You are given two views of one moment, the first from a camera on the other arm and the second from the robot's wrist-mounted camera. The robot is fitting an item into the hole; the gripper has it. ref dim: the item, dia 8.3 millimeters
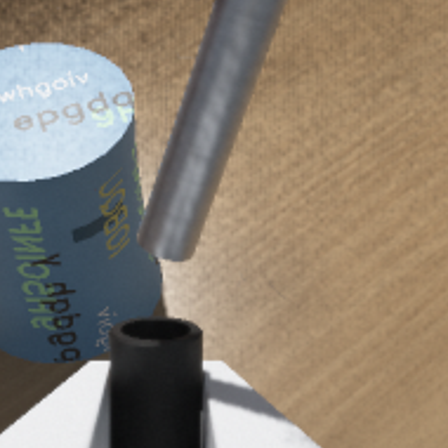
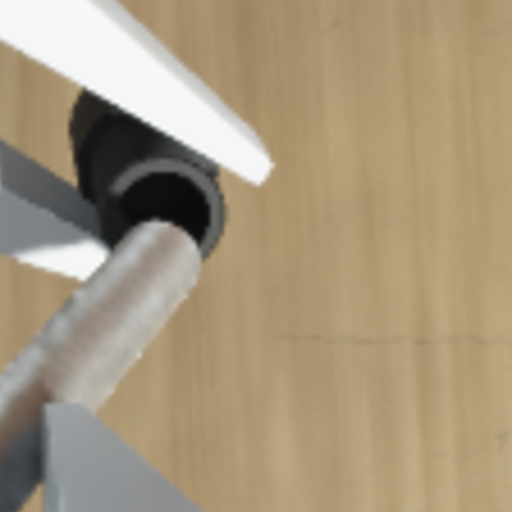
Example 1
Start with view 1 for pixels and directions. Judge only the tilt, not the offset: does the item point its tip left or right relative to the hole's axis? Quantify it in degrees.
17° left
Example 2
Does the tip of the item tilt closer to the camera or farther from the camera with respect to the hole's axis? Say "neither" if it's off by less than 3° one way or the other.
farther
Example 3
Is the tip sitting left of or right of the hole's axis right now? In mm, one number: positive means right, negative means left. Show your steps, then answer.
Tip at [165, 244], hole at [155, 329]
Gap along the axis ≈ 12.4 mm
Pushed straight in, it lands at [165, 330]
Its miss has a component of 9.3 px right
Scale that way ≈ 7.11 px/mm
Offset = 9.3 / 7.11 = 1.3 mm
Answer: 1.3
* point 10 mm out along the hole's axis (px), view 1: [155, 260]
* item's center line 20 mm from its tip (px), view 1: [210, 115]
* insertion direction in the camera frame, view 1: [0.00, 0.98, 0.21]
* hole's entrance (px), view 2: [162, 216]
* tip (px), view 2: [160, 259]
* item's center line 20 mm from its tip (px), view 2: [89, 344]
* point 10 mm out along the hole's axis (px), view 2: [171, 245]
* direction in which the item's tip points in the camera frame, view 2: [0.35, -0.35, 0.87]
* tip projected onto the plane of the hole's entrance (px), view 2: [150, 223]
